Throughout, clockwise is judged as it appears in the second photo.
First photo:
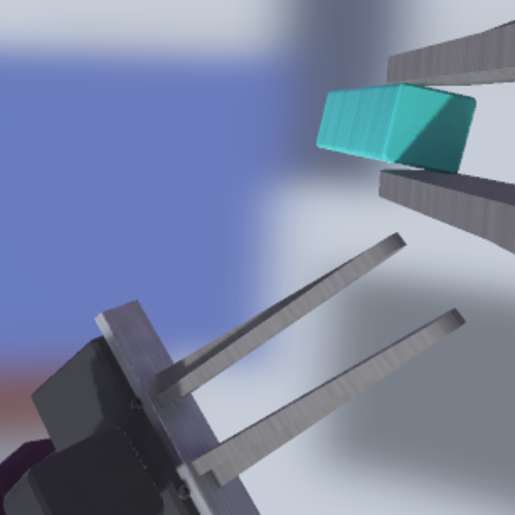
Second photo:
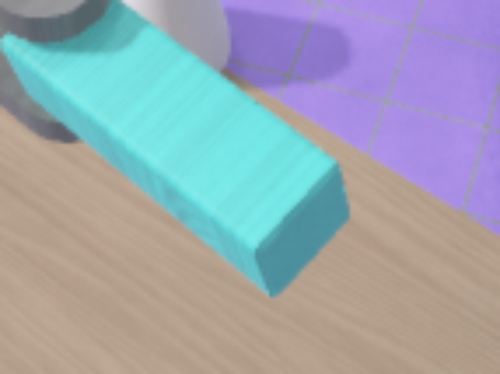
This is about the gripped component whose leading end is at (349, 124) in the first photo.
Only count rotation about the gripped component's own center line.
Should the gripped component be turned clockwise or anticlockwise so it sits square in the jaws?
clockwise
